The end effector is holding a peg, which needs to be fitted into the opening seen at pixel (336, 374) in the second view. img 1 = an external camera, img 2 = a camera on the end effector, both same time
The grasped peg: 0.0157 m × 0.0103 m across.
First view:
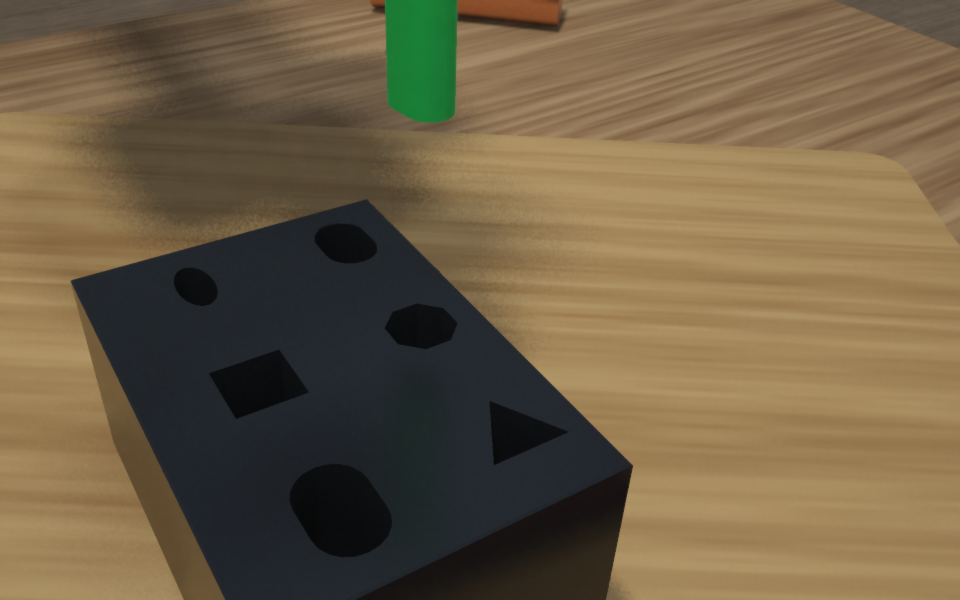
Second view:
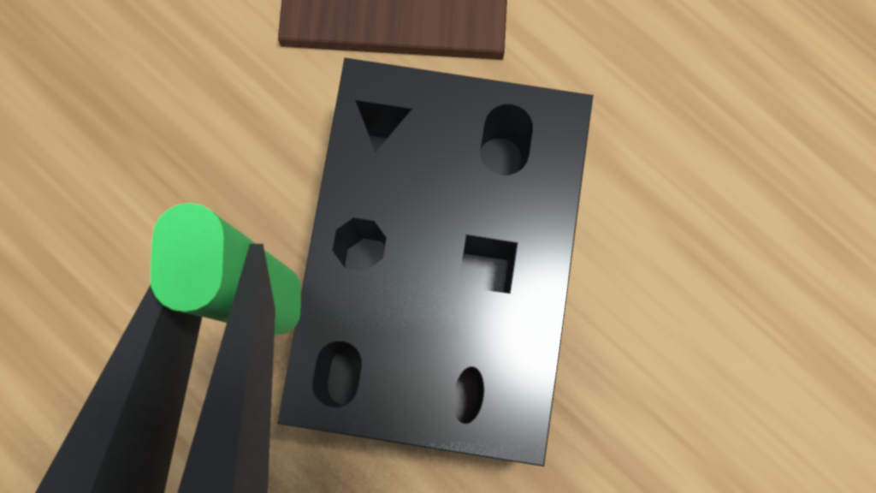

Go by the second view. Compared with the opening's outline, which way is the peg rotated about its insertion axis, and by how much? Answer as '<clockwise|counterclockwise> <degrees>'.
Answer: counterclockwise 9
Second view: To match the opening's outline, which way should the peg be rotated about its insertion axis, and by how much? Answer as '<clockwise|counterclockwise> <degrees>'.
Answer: clockwise 9
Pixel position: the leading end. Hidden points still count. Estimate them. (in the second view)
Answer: (277, 300)
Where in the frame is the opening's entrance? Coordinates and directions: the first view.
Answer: (345, 242)
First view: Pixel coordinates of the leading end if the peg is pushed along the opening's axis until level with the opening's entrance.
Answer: (420, 258)
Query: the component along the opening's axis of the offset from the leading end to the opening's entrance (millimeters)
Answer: 37.3
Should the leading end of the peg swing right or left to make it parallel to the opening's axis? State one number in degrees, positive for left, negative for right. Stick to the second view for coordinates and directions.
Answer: 0
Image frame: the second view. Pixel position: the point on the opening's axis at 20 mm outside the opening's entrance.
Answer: (327, 372)
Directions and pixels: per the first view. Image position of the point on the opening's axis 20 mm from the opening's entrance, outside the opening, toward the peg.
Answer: (341, 165)
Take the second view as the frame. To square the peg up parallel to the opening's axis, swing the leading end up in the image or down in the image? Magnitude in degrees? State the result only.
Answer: 1° down
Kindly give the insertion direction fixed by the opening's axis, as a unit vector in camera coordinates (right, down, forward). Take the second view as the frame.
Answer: [0.00, 0.17, 0.99]
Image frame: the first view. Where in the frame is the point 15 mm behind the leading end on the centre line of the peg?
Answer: (421, 34)
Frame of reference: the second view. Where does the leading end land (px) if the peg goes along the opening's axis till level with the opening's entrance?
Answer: (302, 314)
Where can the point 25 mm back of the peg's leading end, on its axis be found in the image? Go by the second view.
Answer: (254, 289)
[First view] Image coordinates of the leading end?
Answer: (421, 106)
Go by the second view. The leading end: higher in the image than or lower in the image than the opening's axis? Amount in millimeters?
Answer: 15.7 mm higher
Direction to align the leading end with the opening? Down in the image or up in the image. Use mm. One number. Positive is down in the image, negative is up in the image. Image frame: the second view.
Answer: 15.7
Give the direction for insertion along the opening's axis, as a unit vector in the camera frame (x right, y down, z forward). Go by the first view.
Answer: [-0.04, 0.80, 0.60]
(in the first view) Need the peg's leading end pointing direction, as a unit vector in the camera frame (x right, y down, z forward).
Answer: [-0.03, 0.81, 0.59]
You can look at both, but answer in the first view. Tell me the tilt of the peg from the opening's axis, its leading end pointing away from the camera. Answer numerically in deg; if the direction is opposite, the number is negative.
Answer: -1
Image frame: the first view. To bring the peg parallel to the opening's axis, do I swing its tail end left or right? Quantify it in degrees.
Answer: 0°
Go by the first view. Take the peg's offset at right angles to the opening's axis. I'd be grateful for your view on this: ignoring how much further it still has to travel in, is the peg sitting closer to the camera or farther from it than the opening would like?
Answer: closer
